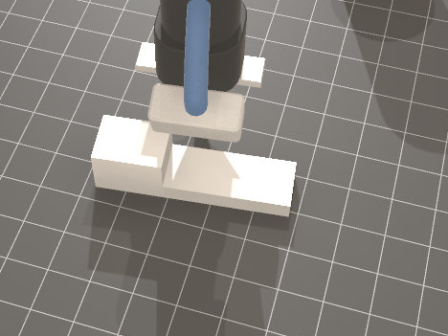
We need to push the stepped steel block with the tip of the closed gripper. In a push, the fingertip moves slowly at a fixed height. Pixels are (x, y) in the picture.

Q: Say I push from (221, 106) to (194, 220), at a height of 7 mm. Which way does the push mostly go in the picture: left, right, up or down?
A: down

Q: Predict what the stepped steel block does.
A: It slides, and turns clockwise by about 50° (seen from above).
